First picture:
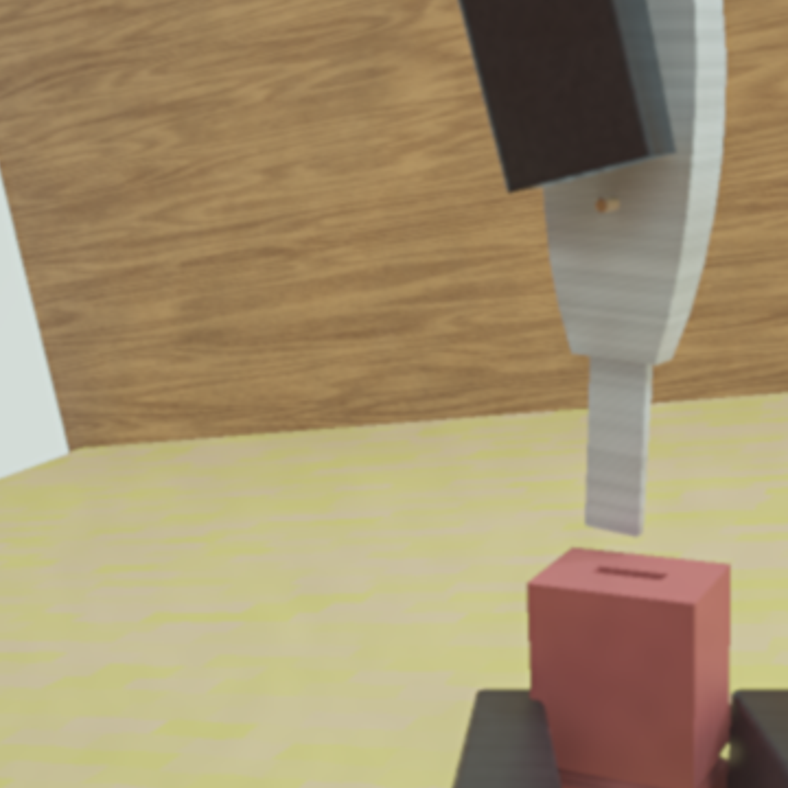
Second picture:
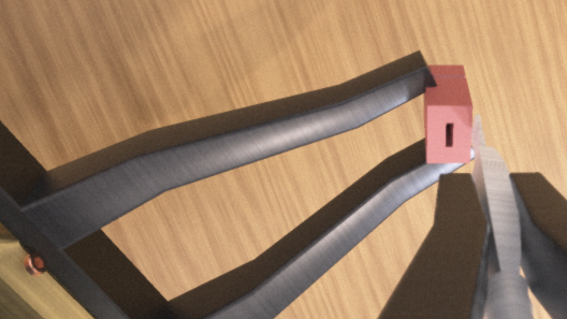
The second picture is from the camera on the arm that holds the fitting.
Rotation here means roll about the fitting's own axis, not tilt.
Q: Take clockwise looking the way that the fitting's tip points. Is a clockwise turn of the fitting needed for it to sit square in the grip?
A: No
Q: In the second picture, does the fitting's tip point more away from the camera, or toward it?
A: Away
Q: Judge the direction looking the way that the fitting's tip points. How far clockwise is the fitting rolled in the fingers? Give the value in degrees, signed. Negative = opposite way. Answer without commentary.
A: 8
